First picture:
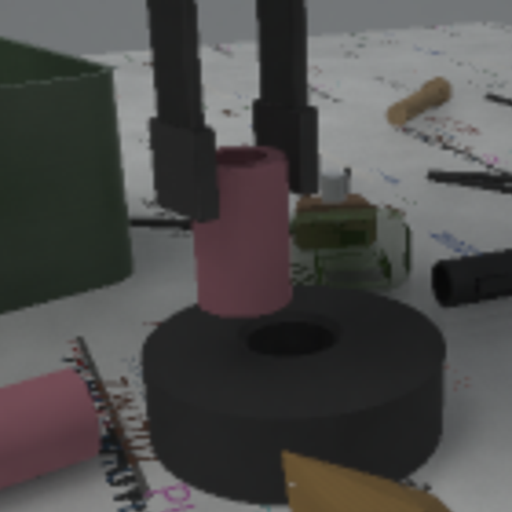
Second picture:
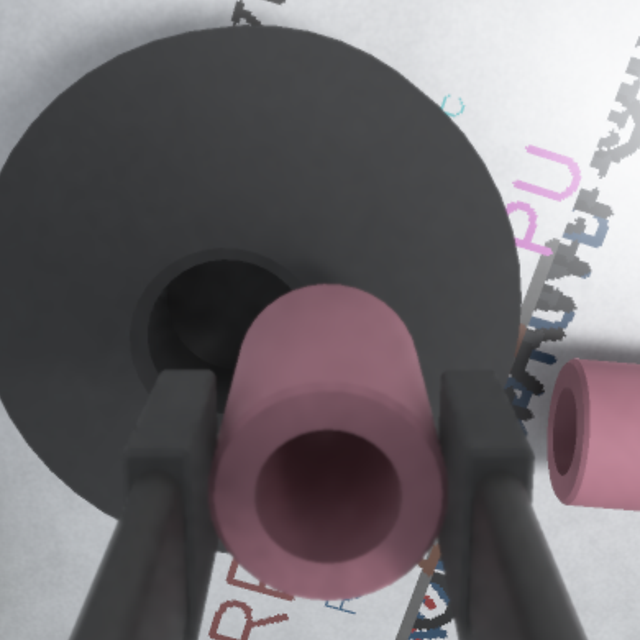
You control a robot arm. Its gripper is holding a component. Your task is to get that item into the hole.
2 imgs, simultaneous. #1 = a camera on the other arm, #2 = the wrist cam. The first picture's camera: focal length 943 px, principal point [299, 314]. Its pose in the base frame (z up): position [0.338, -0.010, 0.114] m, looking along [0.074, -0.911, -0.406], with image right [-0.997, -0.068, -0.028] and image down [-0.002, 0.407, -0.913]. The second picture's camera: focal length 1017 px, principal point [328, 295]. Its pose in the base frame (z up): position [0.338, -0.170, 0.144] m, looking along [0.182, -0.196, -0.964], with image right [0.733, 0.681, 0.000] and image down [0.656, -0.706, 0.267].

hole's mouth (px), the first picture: [290, 332]
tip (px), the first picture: [245, 298]
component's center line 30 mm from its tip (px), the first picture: [237, 164]
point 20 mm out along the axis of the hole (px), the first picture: [287, 252]
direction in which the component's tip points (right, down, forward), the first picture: [0.03, 0.91, 0.40]
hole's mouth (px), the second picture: [227, 343]
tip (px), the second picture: [328, 370]
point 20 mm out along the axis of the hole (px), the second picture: [209, 400]
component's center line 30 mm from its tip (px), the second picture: [328, 489]
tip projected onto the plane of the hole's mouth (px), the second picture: [328, 336]
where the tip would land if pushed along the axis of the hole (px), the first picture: [248, 350]
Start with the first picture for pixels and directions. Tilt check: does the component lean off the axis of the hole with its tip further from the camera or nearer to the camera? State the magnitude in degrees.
0°
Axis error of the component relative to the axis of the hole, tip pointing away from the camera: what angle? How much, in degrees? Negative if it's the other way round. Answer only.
0
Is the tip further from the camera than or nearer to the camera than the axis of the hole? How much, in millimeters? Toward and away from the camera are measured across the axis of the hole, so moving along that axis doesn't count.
nearer, 8.3 mm
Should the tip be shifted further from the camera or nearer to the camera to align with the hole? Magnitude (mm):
further, 8.3 mm
